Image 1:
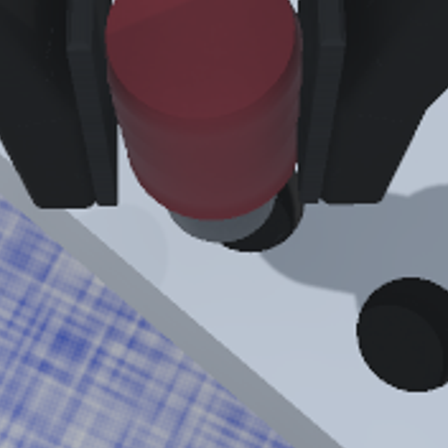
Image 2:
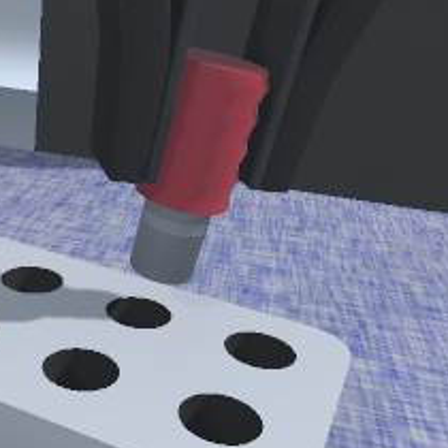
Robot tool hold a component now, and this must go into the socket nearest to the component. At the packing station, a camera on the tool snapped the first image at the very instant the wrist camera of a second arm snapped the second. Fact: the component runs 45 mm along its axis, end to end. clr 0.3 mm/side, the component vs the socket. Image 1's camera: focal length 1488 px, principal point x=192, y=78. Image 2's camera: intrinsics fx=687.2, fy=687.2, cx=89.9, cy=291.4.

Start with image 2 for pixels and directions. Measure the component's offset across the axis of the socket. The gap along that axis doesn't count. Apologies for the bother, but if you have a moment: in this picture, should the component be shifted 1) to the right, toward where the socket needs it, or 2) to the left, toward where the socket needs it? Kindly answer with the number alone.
2
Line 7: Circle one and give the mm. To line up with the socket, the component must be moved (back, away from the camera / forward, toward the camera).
Forward, toward the camera, 3.3 mm
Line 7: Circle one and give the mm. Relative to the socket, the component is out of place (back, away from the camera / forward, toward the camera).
Back, away from the camera, 3.3 mm
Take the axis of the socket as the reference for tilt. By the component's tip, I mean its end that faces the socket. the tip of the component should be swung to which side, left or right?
right
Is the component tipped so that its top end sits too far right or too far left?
right
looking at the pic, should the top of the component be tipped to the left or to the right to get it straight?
left
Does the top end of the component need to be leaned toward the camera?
No
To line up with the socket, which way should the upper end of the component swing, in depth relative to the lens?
Away from the lens
